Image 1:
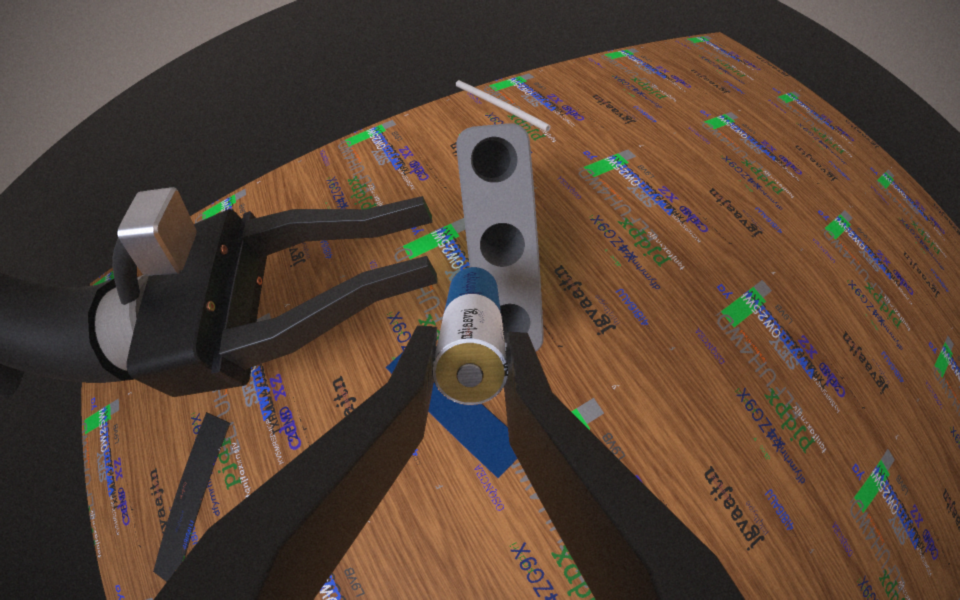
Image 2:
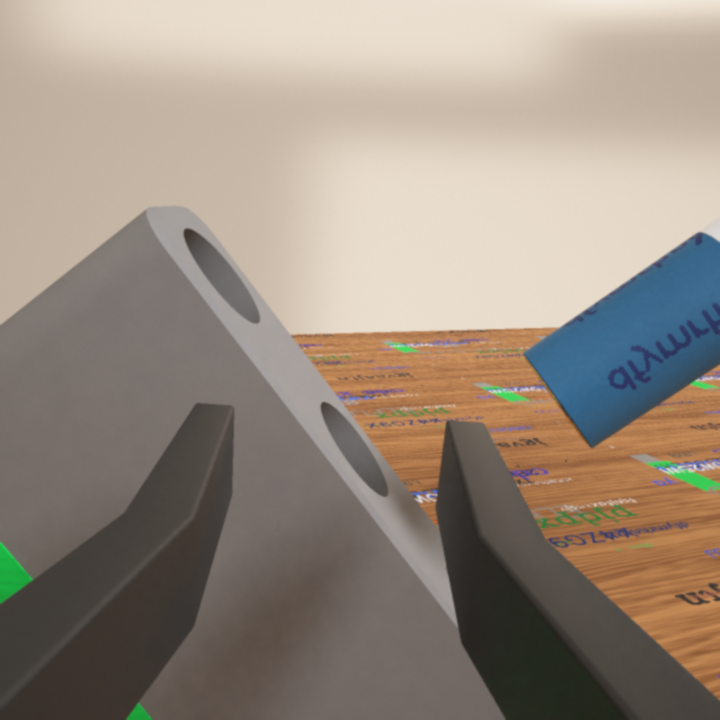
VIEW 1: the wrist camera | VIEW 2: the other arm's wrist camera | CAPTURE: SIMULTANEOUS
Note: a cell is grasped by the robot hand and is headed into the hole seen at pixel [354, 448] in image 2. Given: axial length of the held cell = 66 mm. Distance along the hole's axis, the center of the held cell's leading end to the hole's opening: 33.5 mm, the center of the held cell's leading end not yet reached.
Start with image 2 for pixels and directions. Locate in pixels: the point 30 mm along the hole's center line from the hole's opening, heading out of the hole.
(493, 351)
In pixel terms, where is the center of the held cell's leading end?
(555, 401)
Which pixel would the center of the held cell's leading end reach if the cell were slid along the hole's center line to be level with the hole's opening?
(383, 516)
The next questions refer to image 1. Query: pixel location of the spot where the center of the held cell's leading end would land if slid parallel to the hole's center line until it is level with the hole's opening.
(474, 267)
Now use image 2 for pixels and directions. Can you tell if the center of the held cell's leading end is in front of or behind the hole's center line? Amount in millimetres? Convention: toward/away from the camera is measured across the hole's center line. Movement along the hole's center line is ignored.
In front, 10.6 mm
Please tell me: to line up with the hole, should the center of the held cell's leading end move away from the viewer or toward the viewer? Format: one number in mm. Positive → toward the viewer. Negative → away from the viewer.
-10.6
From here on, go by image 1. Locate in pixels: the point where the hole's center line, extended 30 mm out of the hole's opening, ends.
(506, 261)
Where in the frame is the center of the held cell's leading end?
(473, 289)
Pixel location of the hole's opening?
(502, 245)
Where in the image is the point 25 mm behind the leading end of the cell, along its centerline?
(472, 313)
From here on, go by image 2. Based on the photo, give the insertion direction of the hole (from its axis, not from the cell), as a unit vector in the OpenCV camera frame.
[-0.80, 0.58, 0.16]
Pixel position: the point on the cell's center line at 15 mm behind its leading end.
(636, 346)
